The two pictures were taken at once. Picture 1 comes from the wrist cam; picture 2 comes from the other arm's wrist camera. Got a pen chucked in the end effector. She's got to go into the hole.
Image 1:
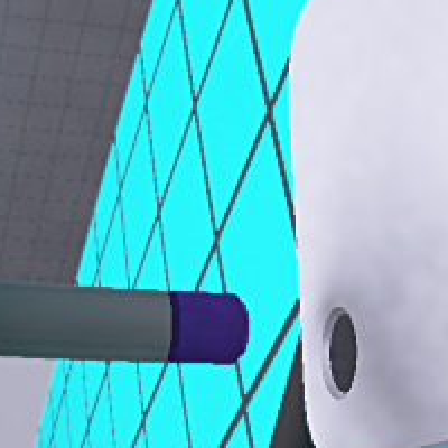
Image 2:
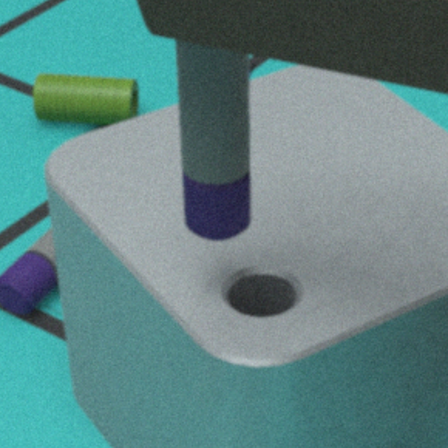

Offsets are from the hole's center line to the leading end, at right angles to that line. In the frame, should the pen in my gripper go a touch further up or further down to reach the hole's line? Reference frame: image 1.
down

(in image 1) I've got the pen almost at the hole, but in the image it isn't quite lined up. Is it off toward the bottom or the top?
top

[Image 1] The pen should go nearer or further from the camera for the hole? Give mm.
Nearer, 4.8 mm.

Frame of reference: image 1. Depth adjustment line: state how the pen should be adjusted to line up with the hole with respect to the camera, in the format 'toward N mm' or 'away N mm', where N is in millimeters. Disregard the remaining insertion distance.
toward 4.8 mm
